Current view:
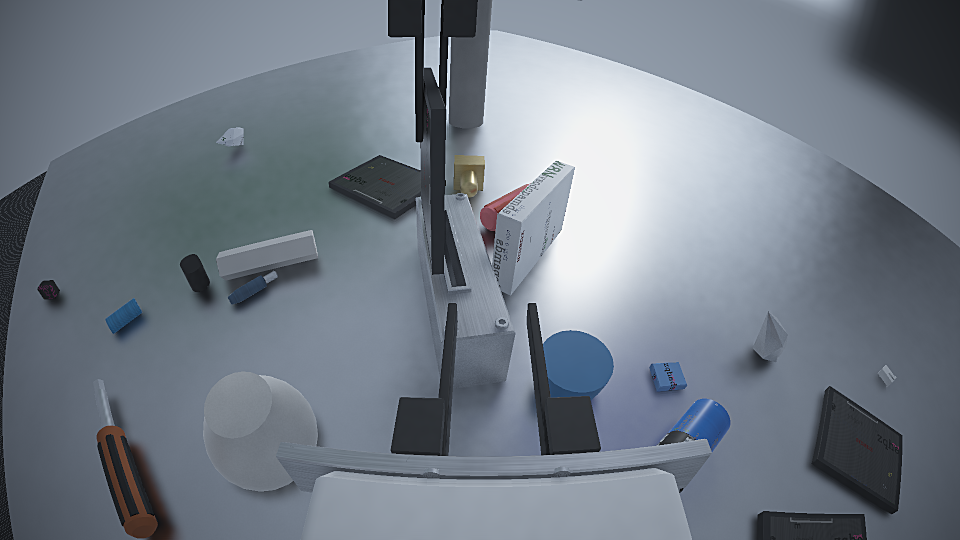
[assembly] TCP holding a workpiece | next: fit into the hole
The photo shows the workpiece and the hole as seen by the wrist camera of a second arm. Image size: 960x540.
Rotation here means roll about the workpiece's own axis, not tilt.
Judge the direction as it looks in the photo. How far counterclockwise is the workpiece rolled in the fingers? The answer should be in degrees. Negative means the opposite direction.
6
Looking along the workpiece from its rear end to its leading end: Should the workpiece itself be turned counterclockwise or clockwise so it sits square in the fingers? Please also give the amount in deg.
6 deg clockwise
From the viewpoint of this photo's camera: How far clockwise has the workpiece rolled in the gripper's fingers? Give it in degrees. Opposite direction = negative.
-6
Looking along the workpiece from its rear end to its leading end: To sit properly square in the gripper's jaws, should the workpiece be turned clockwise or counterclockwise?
Clockwise
